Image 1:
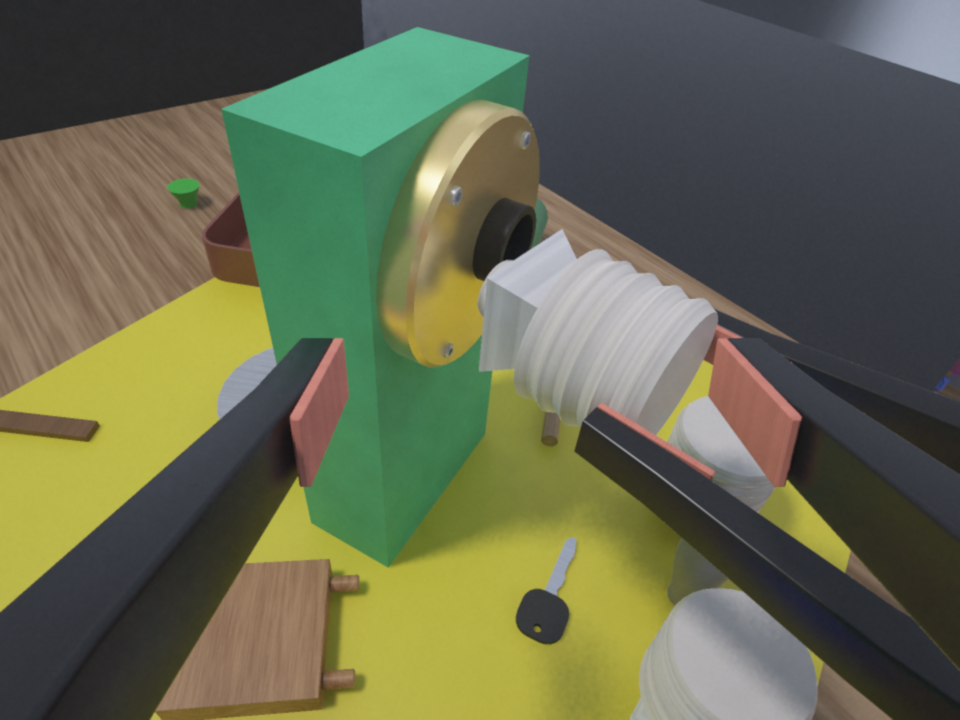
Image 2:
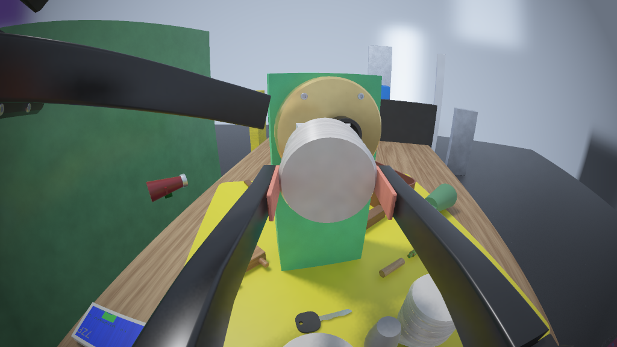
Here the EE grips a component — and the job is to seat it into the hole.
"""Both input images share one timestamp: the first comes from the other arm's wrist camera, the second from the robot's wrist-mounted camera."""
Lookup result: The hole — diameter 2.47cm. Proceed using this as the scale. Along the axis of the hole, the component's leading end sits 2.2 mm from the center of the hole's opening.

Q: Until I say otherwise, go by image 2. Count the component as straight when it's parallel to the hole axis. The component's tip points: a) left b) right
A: b
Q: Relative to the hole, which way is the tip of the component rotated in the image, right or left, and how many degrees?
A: Right, 11 degrees
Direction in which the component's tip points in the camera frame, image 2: [0.00, -0.41, 0.91]
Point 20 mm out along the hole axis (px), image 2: (353, 144)
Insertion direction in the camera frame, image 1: [-0.87, -0.38, 0.31]
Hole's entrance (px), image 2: (344, 137)
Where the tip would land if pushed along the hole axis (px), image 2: (321, 144)
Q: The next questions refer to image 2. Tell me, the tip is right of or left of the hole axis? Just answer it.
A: Left
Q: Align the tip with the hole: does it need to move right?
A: Yes
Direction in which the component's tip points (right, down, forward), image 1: [-0.76, -0.48, 0.43]
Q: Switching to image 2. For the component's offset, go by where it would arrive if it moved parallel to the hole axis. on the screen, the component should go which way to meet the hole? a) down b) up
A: b
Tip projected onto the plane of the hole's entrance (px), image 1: (491, 286)
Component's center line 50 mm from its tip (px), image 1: (623, 359)
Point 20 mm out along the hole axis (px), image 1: (569, 266)
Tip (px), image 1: (497, 288)
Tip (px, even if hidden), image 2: (322, 145)
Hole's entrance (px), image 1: (517, 248)
